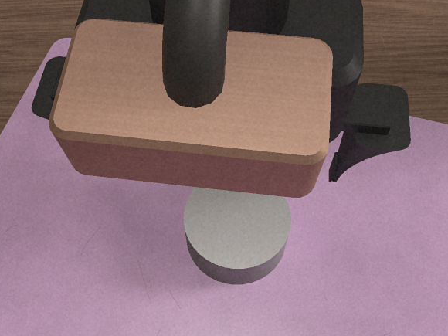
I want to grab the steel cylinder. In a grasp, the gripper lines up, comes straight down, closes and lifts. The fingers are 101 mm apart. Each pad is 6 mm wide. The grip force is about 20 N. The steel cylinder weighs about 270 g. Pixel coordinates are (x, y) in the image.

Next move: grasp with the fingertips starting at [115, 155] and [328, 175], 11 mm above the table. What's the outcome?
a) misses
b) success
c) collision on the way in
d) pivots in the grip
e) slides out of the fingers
a
